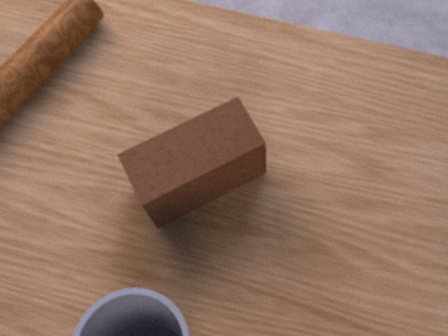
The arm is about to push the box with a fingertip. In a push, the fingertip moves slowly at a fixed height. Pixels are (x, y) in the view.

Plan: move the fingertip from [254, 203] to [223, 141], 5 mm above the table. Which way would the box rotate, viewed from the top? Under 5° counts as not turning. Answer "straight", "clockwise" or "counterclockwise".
counterclockwise
